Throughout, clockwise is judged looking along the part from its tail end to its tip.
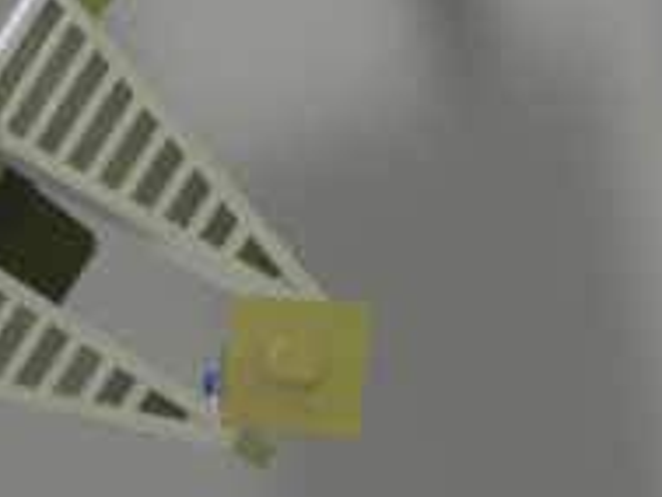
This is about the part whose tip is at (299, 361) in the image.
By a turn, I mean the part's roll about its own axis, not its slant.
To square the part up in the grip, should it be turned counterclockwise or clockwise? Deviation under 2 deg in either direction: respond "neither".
counterclockwise
